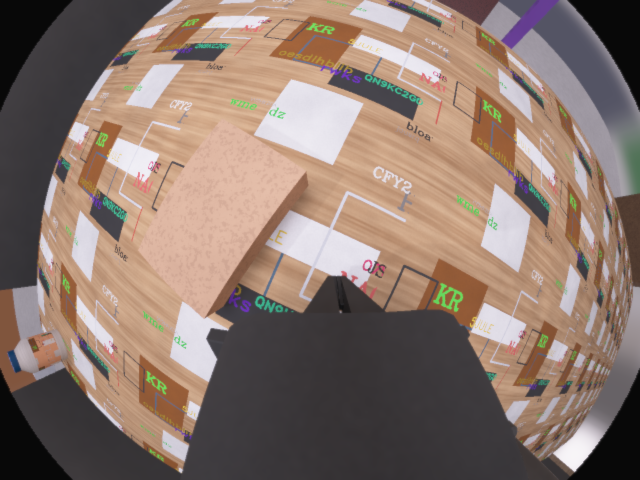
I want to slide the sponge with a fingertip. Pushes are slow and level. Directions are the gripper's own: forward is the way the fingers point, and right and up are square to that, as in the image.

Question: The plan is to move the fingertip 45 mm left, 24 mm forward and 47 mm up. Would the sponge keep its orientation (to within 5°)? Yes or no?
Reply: No
